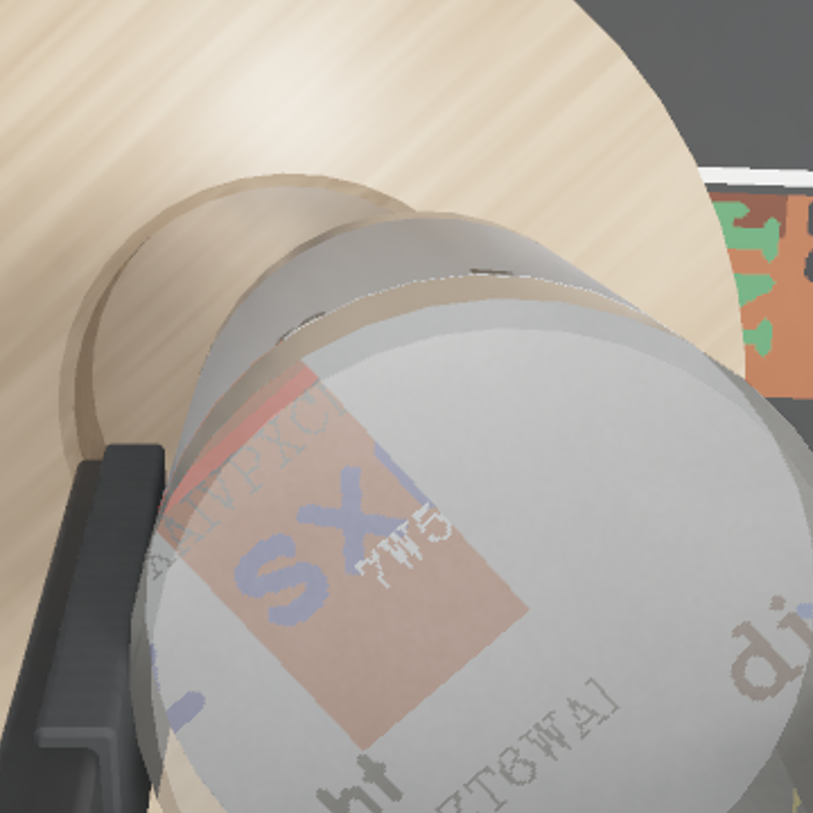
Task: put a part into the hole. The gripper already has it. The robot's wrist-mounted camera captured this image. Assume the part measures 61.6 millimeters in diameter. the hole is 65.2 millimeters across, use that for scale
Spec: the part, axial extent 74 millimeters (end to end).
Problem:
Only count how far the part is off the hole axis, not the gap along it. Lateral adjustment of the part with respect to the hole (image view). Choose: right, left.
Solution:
Left

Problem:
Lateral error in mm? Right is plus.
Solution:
17 mm
